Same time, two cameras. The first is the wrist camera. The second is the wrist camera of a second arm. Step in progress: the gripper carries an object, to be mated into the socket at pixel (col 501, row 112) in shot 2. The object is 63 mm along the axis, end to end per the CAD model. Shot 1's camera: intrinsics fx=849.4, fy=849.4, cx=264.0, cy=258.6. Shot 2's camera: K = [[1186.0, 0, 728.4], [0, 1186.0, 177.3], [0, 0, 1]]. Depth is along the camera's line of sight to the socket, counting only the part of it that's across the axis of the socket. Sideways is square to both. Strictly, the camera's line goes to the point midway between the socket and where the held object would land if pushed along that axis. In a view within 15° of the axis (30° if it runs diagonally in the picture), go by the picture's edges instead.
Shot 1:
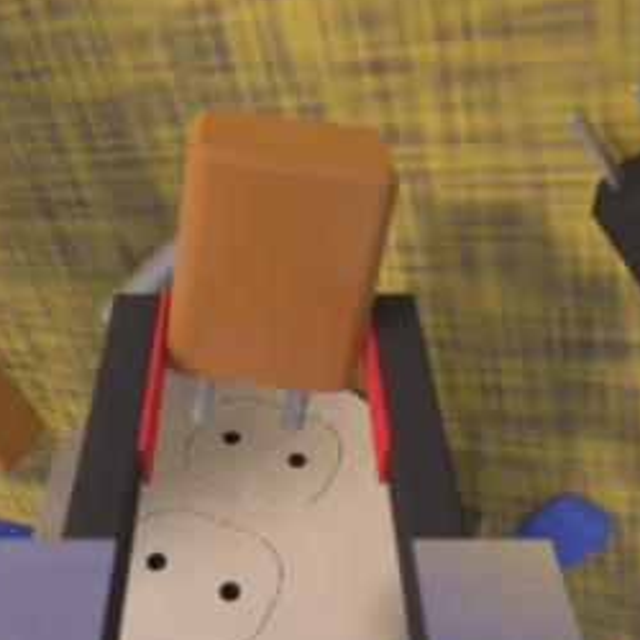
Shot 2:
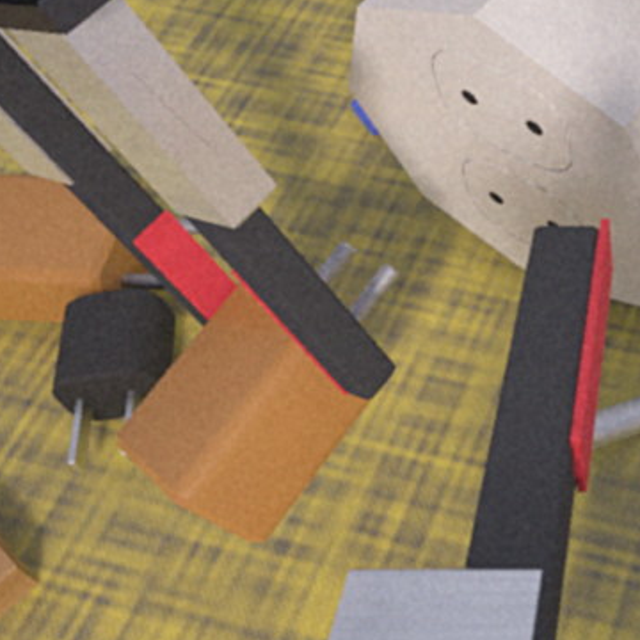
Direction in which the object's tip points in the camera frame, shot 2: [0.54, -0.78, 0.31]
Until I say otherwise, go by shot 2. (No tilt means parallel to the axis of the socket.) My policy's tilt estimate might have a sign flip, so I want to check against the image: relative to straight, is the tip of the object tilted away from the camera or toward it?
The tip is tilted toward the camera.
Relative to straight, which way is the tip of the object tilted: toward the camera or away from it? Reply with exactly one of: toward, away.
toward
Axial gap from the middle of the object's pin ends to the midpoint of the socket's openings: 42.3 mm
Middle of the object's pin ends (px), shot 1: (246, 423)
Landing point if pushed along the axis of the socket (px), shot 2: (482, 133)
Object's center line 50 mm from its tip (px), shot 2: (224, 443)
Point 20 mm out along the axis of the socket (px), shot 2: (449, 170)
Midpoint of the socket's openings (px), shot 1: (192, 576)
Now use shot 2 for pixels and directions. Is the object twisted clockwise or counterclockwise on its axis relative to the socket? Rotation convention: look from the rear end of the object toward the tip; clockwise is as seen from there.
Counterclockwise
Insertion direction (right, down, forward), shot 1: [0.00, 0.80, 0.61]
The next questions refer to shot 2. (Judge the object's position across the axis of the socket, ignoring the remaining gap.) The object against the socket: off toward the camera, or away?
away
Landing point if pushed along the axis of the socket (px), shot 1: (249, 544)
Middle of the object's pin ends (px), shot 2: (370, 257)
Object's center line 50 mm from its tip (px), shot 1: (283, 202)
